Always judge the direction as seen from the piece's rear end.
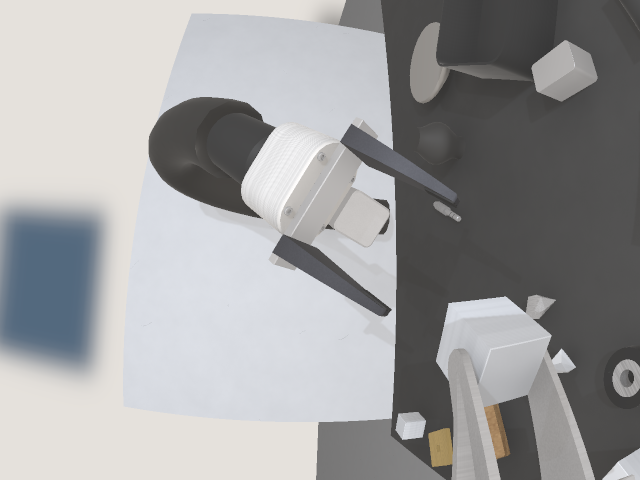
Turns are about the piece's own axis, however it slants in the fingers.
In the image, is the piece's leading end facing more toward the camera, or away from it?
away
